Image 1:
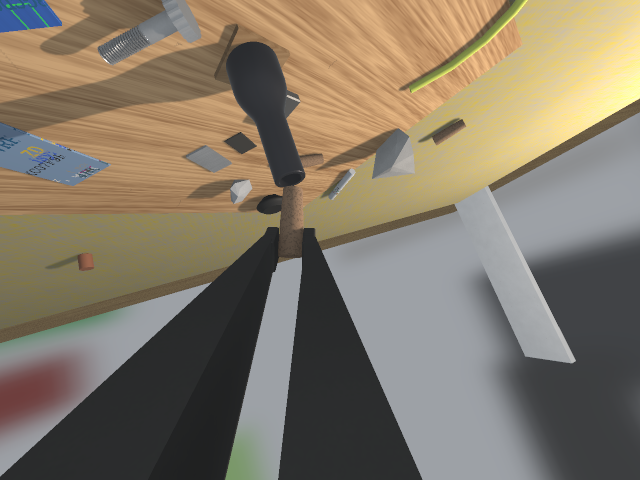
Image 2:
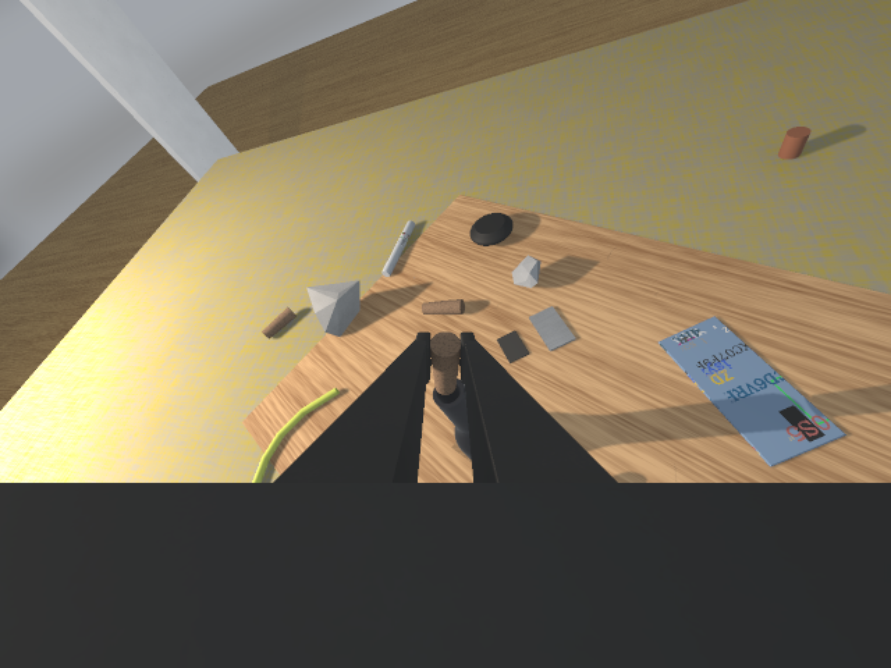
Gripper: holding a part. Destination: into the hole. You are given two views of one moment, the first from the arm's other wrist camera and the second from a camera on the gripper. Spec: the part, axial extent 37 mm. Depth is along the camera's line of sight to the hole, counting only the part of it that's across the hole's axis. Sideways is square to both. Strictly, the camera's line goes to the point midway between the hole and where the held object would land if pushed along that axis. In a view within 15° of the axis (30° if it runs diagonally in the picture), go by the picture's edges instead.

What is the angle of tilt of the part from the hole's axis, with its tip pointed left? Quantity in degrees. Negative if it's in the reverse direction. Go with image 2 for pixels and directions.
17
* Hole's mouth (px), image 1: (290, 180)
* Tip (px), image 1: (293, 189)
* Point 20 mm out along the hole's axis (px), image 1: (301, 213)
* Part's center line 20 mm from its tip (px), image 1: (291, 224)
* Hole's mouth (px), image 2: (448, 391)
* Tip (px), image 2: (445, 385)
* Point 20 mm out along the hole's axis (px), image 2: (434, 373)
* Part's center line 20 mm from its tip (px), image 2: (445, 364)
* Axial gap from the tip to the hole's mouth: 5.4 mm
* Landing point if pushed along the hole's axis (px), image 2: (448, 390)
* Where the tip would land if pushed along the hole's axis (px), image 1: (290, 180)

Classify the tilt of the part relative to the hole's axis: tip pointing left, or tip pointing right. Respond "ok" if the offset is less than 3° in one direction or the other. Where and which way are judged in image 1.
Right

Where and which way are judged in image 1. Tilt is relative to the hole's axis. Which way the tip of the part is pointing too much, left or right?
It points too much to the right.
